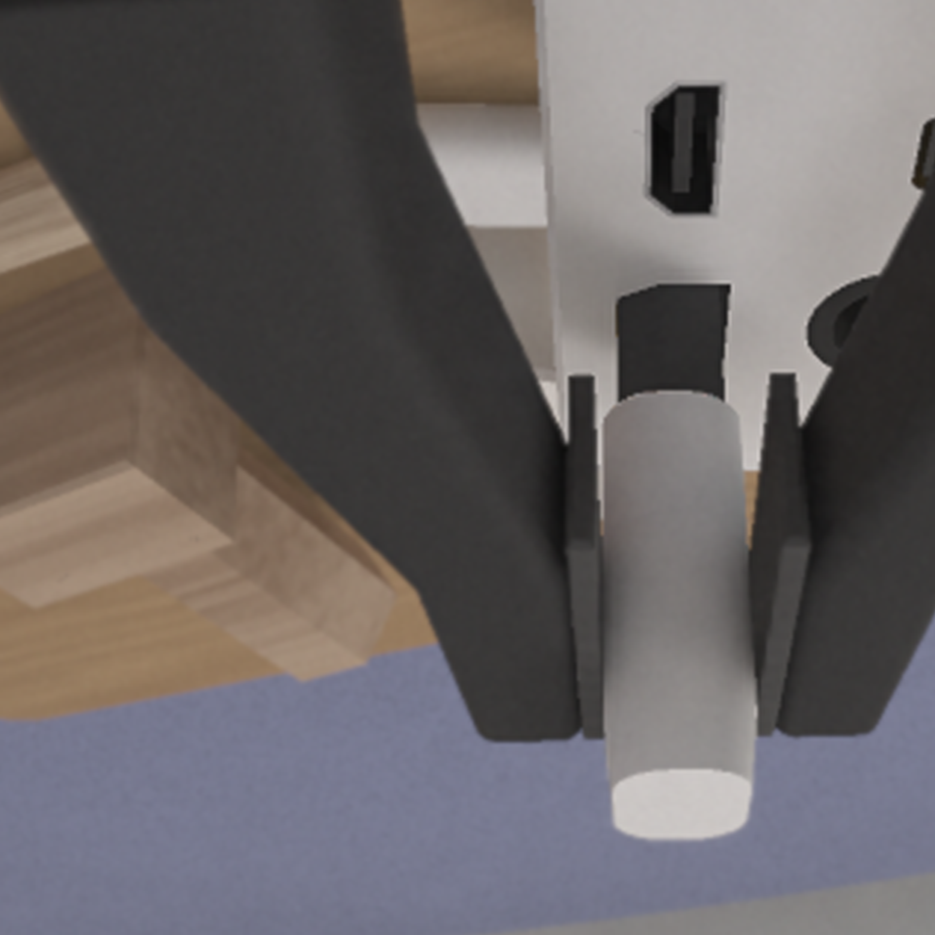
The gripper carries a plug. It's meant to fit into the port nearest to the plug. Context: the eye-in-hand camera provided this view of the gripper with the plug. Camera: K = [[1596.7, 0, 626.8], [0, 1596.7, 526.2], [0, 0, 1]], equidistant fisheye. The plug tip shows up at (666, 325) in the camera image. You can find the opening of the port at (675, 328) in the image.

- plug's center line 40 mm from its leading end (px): (679, 750)
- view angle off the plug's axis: 53°
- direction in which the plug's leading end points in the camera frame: [-0.01, -0.87, 0.50]
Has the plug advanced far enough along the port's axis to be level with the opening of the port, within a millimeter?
yes
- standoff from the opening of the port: 0.2 mm
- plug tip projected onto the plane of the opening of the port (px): (666, 324)
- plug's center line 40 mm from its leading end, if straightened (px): (679, 750)
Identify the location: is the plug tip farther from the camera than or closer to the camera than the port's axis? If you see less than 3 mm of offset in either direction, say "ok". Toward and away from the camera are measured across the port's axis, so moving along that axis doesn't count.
ok
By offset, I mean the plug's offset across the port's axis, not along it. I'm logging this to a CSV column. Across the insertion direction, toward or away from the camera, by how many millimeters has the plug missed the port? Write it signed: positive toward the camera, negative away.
0.7
